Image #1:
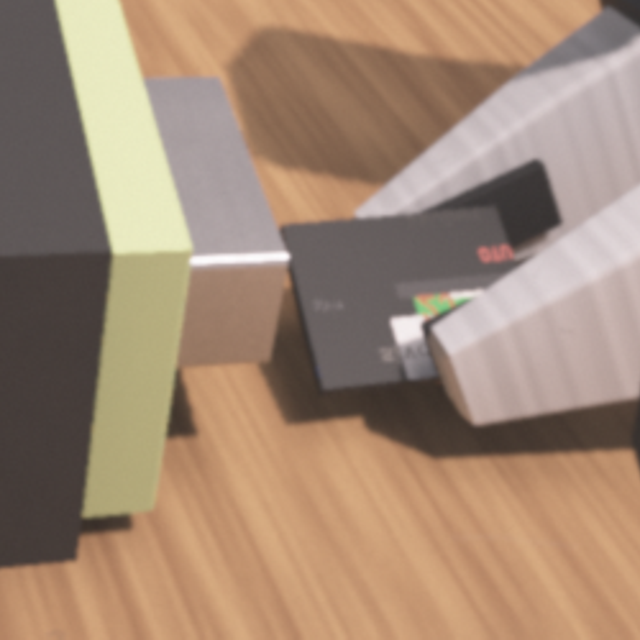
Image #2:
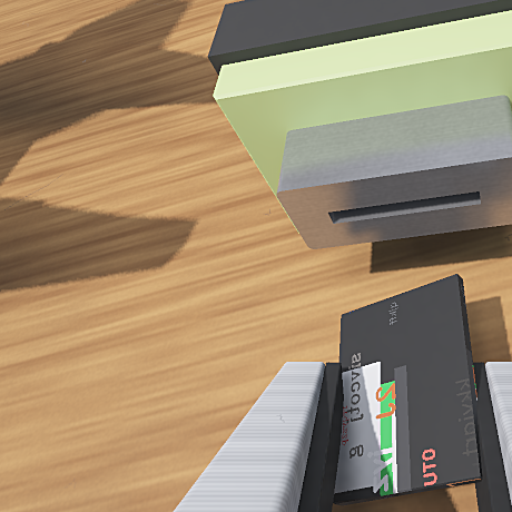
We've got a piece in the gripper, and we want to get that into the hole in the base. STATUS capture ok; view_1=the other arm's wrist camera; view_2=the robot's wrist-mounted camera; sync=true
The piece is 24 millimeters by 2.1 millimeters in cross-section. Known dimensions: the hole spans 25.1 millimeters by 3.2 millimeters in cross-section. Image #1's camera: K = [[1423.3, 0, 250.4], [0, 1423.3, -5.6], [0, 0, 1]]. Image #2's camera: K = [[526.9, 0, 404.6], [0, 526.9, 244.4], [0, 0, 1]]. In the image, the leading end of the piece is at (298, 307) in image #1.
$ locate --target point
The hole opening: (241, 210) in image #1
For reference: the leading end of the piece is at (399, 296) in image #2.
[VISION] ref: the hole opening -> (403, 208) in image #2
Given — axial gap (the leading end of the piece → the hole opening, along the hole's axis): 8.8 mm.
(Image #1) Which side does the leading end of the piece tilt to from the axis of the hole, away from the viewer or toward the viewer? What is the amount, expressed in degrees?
0°
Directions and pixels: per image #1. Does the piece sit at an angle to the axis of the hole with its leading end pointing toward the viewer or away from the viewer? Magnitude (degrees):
0°
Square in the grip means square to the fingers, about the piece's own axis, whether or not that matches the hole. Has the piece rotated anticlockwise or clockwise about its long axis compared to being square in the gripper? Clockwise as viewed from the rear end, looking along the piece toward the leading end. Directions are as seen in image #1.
Anticlockwise
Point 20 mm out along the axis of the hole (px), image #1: (389, 204)
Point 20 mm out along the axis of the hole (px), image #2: (405, 317)
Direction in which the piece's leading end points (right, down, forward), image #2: [-0.03, -0.80, 0.60]
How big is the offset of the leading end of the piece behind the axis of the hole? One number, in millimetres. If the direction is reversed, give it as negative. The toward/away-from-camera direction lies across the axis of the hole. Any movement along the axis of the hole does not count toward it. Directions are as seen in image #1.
6.1
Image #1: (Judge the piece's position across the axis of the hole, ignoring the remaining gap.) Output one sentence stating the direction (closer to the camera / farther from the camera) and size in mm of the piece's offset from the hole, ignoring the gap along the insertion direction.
The piece is 6.1 mm farther from the camera.
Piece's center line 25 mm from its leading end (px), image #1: (473, 289)
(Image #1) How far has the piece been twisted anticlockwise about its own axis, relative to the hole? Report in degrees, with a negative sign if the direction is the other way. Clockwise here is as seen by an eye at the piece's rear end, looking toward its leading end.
20
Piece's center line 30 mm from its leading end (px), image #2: (405, 478)
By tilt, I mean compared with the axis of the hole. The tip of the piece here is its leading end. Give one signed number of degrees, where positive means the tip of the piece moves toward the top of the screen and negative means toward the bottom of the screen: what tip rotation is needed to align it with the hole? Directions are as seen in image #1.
2
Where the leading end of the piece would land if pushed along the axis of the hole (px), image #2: (399, 255)
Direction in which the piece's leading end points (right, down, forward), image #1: [-0.96, 0.03, -0.28]
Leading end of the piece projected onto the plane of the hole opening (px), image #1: (233, 311)
